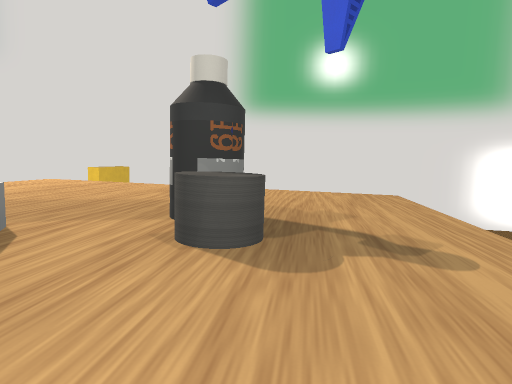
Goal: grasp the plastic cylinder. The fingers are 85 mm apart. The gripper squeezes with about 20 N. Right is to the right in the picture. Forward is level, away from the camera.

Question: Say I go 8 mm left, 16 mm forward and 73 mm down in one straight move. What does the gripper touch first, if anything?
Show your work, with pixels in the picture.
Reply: Path of the gripper's tip: [286, 30] to [265, 164]
Height above the table: 116 mm to 43 mm
Nothing is in the way.
Answer: Nothing
